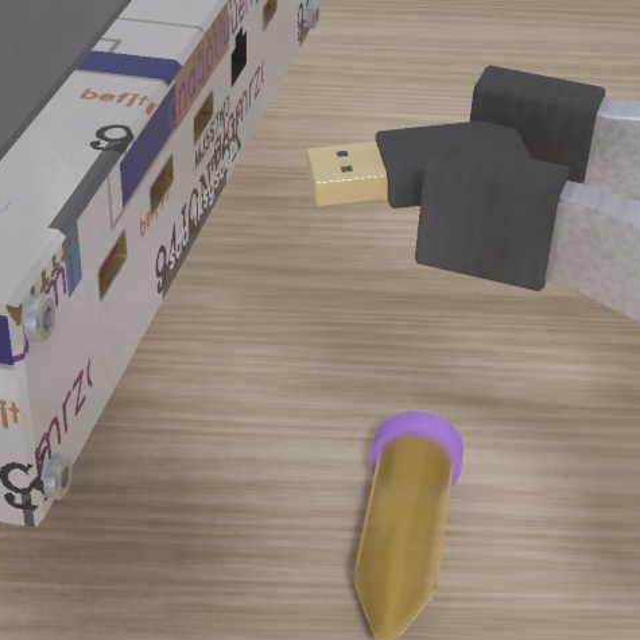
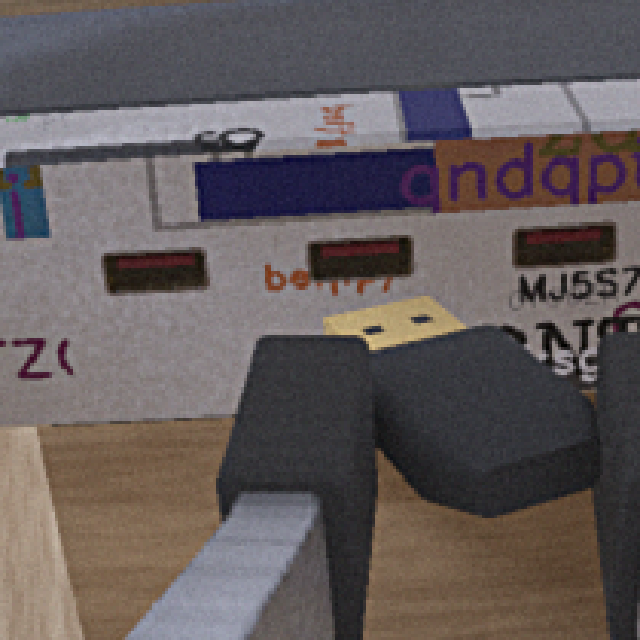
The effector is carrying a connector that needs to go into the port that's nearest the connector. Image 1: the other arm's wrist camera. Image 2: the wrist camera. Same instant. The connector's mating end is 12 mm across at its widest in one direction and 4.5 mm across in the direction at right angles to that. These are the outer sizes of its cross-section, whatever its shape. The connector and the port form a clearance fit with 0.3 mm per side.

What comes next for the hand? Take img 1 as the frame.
Tilt the connector's back end 13° toward the bottom of the picture and 15° to the near side, pivoting on its tip. Move the connector 4 mm toward the bottom of the picture and 2 mm to the far side. Then push it straight in.
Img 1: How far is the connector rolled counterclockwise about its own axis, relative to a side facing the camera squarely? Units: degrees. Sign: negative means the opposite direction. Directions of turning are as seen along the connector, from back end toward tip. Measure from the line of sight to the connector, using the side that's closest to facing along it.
+29
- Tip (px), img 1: [310, 177]
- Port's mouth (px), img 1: [161, 184]
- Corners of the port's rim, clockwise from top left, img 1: [171, 154], [173, 180], [151, 216], [149, 189]
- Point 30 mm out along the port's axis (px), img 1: [335, 207]
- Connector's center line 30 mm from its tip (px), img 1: [490, 158]
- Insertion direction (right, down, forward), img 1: [-0.98, -0.14, 0.15]
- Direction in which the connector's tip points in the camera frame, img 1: [-0.99, 0.12, -0.07]
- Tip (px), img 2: [377, 324]
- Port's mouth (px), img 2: [360, 259]
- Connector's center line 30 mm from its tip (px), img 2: [510, 450]
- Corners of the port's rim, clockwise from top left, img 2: [309, 243], [410, 237], [411, 274], [311, 280]
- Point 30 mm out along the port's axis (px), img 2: [374, 383]
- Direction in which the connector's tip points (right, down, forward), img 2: [-0.43, -0.27, 0.86]
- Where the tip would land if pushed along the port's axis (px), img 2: [365, 225]
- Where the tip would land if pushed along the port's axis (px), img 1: [161, 158]
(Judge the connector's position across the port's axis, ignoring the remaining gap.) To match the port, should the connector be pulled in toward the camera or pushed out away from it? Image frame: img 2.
Pushed out
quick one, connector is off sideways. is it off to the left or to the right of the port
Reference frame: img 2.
to the right
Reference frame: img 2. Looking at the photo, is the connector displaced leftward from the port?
No
